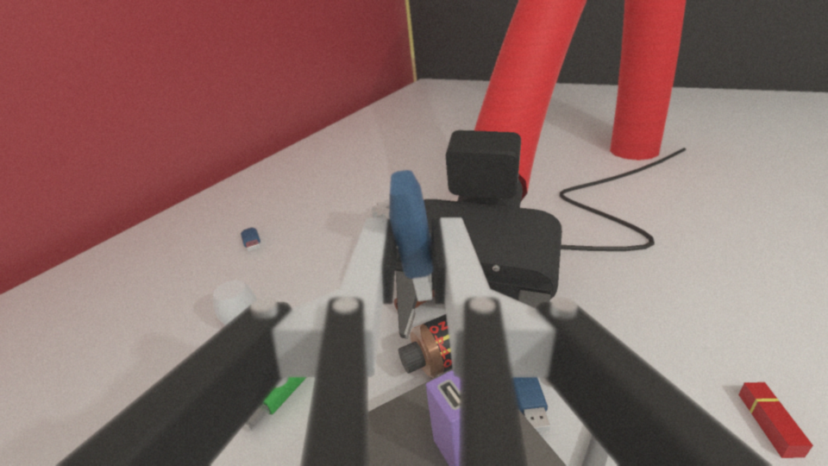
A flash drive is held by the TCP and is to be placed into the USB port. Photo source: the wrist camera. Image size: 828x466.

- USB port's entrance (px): (451, 394)
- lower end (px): (424, 286)
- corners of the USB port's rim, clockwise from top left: (439, 386), (449, 381), (464, 402), (454, 407)
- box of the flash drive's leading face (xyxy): [417, 272, 432, 301]
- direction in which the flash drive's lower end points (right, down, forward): [0.17, 0.77, 0.62]
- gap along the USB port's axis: 71.6 mm
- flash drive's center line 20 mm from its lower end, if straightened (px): (418, 234)
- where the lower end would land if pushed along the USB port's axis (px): (441, 421)
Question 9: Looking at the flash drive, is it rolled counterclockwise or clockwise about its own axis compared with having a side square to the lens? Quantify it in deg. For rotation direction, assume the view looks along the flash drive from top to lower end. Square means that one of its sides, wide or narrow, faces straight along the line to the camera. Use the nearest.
8 degrees clockwise
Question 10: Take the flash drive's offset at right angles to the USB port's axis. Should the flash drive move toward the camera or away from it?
away
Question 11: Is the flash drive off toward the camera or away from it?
toward
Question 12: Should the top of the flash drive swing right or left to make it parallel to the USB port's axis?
right
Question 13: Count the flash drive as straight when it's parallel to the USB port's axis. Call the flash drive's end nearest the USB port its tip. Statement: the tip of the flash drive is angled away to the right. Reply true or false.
true
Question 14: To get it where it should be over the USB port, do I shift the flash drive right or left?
right
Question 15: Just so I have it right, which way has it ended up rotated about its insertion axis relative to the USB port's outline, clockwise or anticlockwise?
Clockwise
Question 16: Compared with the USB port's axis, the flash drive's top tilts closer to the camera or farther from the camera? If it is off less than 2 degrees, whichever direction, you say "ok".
closer
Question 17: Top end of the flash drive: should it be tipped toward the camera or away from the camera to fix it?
away
